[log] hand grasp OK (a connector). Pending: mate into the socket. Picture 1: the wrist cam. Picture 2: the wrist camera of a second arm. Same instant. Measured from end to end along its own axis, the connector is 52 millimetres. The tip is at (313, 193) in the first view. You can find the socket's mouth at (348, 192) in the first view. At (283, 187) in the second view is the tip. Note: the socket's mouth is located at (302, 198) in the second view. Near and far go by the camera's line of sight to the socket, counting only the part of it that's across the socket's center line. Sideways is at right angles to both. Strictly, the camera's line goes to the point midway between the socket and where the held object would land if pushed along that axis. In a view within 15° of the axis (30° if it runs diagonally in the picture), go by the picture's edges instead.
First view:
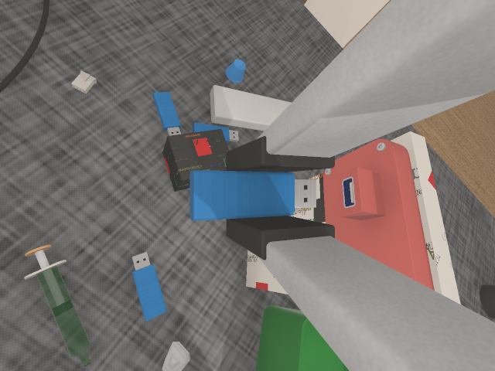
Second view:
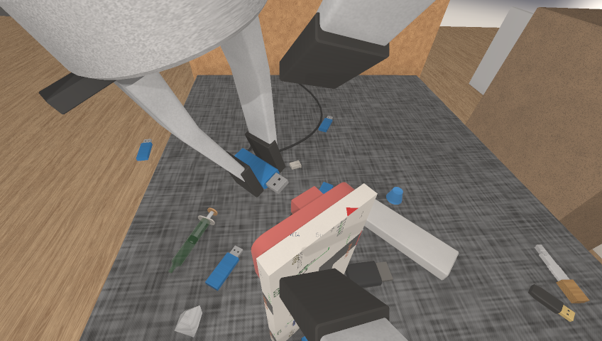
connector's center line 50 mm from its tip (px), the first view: (198, 195)
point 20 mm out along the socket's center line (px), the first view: (313, 184)
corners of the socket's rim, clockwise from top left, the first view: (343, 181), (351, 177), (354, 204), (345, 207)
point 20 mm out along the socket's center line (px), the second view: (285, 181)
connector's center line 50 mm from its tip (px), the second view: (239, 158)
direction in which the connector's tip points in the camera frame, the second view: [0.76, 0.45, -0.47]
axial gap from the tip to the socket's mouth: 18.3 mm
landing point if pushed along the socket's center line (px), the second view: (298, 202)
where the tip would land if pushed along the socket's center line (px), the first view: (345, 199)

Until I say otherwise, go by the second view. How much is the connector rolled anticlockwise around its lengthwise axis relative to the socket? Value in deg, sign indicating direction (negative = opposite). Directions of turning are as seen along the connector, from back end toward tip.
-16.5

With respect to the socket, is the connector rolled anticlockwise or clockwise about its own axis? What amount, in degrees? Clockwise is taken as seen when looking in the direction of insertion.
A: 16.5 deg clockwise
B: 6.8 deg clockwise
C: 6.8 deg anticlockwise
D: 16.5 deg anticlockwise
A

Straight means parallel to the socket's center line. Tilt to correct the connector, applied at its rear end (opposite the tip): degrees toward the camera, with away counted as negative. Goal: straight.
-2.1°

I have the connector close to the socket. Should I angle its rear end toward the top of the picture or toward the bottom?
Top

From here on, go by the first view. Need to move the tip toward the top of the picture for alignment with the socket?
yes

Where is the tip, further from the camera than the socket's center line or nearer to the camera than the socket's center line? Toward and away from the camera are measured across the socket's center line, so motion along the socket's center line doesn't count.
further
